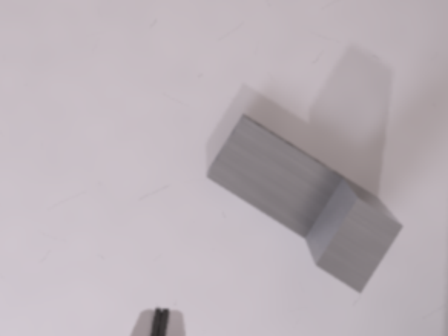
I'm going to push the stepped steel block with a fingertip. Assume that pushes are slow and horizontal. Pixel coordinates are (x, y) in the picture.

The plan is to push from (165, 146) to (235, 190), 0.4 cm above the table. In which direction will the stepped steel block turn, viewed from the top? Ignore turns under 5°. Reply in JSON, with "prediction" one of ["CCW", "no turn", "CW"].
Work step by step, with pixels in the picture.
In the picture, it goes mostly right.
The center of mass is at (319, 208). Projected to the push's height, it's at (316, 201).
The push's line passes below the center of mass.
Pushing right, below the center of mass, turns it counterclockwise.
Answer: {"prediction": "CCW"}
